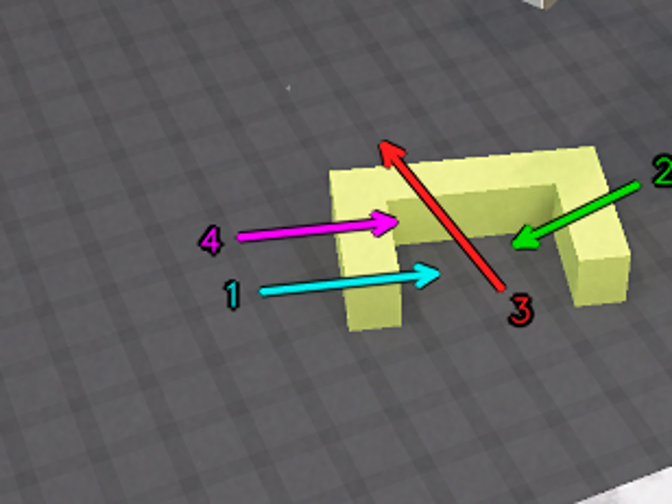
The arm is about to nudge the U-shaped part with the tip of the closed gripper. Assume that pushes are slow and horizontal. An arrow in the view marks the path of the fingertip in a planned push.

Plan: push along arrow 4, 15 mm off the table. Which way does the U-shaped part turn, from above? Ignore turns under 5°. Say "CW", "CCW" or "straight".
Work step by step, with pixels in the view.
The push goes from (240, 237) to (392, 221).
In the view, it goes mostly right.
The center of mass is at (472, 222). Projected to the push's height, it's at (472, 213).
The push's line passes through the center of mass.
Pushing right, through the center of mass, slides it with almost no turn.
Answer: straight
